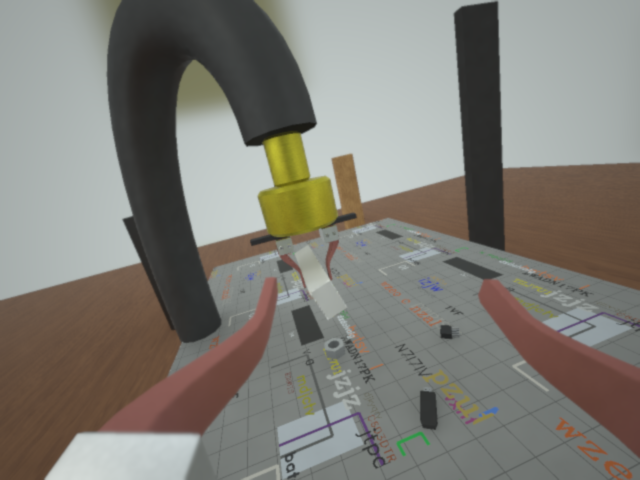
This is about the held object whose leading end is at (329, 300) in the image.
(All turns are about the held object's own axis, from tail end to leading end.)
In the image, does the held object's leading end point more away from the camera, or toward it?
Toward
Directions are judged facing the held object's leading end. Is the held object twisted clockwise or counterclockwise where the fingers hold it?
Counterclockwise
